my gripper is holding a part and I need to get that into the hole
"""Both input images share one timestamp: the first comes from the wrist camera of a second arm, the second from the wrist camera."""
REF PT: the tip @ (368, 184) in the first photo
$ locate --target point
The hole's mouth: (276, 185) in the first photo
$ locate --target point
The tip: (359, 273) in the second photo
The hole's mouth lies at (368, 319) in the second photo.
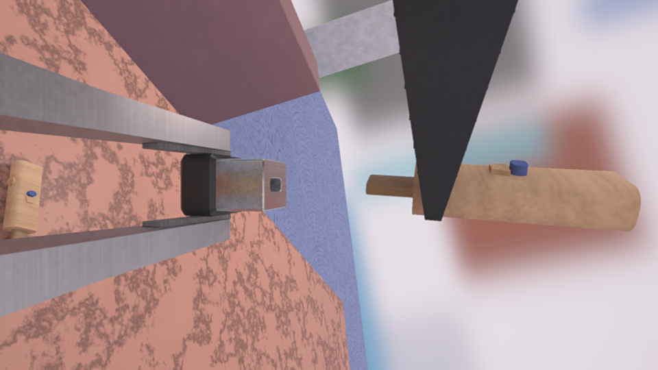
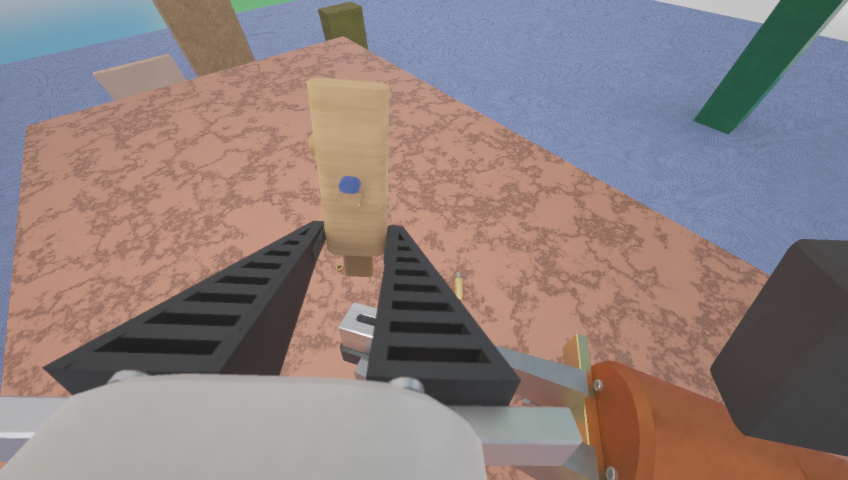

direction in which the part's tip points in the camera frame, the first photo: [-0.97, -0.06, 0.22]
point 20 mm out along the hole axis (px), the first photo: (343, 185)
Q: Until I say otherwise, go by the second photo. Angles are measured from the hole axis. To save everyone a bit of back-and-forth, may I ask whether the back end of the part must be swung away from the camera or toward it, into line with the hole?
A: Toward
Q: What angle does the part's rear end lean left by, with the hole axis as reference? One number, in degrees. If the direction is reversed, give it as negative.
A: -4.2
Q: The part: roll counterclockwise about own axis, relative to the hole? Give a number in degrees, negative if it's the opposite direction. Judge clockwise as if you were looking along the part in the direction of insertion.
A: 18.3
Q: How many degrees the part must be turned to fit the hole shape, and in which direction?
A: 18.3° clockwise
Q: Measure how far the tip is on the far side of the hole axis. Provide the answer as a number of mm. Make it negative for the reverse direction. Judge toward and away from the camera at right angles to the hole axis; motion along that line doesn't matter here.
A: 0.3
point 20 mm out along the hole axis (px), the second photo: (363, 286)
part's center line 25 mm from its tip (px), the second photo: (356, 214)
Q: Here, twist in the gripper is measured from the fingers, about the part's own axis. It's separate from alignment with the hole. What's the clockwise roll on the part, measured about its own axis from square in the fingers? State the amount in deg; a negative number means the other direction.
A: 0.0
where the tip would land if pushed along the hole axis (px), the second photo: (366, 319)
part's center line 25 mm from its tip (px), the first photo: (460, 189)
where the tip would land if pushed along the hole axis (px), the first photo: (277, 184)
